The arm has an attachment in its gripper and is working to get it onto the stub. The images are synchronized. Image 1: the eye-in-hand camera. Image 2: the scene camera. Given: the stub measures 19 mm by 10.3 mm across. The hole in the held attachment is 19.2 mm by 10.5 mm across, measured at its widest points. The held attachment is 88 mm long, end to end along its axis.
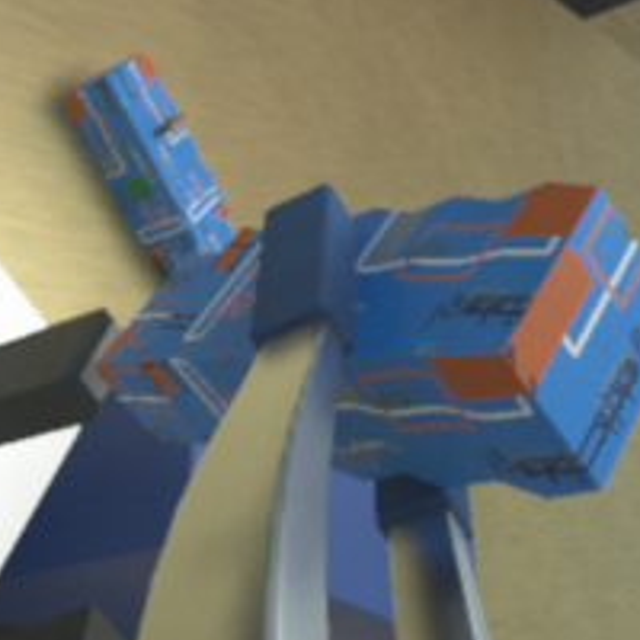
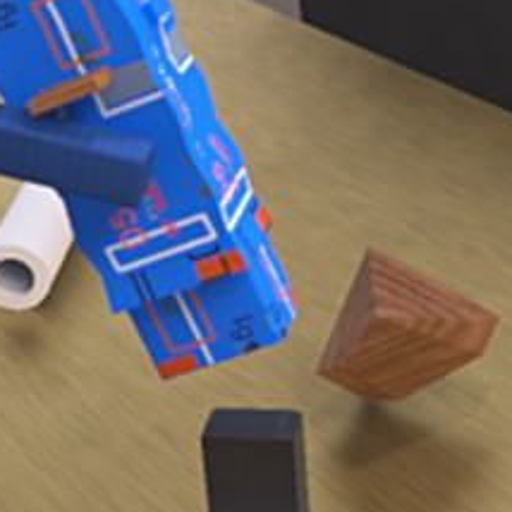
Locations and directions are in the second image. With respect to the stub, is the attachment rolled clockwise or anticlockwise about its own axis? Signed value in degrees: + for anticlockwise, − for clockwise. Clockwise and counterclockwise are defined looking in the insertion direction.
1

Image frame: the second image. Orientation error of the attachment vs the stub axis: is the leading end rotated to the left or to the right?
right

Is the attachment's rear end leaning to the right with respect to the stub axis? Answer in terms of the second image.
no

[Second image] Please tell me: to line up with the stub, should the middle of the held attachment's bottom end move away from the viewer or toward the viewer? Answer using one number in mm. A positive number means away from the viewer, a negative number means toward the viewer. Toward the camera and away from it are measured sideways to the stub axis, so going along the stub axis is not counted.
-1.2

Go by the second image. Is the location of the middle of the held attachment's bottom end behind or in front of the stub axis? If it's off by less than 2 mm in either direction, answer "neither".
neither

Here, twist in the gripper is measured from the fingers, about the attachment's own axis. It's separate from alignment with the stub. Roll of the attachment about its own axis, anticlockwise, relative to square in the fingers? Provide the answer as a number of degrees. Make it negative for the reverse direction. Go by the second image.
2

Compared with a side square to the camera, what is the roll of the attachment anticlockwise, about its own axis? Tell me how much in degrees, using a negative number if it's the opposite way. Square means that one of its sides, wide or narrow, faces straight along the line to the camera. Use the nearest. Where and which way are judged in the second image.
-22

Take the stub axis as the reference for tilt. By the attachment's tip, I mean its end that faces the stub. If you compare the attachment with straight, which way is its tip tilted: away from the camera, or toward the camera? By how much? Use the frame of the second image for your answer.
Toward the camera, 9 degrees

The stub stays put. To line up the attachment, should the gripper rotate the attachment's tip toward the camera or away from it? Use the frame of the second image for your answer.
Rotate the tip 9° away from the camera.

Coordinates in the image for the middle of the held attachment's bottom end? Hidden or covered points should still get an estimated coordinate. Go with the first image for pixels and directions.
(174, 345)

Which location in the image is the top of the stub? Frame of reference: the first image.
(107, 360)

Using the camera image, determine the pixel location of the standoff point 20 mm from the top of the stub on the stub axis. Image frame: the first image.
(196, 333)

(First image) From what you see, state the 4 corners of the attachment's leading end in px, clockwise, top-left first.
(188, 252), (249, 325), (159, 444), (90, 368)

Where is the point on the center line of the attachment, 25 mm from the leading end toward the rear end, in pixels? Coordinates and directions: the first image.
(265, 343)

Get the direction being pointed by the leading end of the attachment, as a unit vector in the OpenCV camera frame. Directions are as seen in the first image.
[-0.65, 0.15, 0.74]

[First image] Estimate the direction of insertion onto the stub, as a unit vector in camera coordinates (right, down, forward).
[-0.83, 0.32, 0.46]

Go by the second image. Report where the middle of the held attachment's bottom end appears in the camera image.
(231, 342)

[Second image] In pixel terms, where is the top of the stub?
(251, 416)

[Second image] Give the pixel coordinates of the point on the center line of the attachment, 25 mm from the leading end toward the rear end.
(177, 231)

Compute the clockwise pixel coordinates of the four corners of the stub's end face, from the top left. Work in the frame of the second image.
(217, 407), (290, 409), (284, 425), (211, 423)

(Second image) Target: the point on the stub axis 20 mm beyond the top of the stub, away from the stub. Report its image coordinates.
(243, 329)

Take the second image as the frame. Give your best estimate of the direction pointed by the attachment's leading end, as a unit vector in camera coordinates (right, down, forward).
[0.37, 0.86, 0.35]

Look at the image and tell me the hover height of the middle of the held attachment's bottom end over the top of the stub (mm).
16.8

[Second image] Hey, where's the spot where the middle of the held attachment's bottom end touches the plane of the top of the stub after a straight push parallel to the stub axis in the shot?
(238, 414)

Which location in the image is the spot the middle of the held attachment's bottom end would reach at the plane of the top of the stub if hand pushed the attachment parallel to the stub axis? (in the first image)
(100, 368)

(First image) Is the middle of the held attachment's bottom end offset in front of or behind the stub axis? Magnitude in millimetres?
2.5 mm in front

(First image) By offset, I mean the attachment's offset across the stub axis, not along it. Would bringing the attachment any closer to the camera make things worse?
Yes
